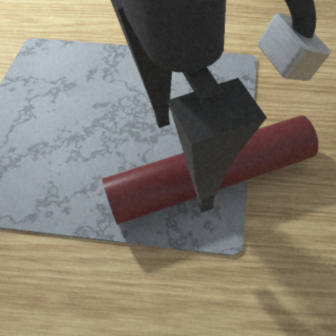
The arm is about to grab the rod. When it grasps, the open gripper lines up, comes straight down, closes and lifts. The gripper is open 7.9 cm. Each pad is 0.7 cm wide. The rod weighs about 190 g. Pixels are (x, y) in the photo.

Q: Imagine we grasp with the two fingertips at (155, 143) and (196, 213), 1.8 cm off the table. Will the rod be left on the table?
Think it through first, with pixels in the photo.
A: Way in: clear.
The fingers overlap it by 2.1 cm from their tips.
Width at the pads: 3.9 cm
Once gripped, the pads press on it about 10° from head-on.
Weight: about 190 g
Center of mass: (212, 167), 3.2 cm horizontally from the middle of where it's gripped
The pads can hold that.
Answer: No.
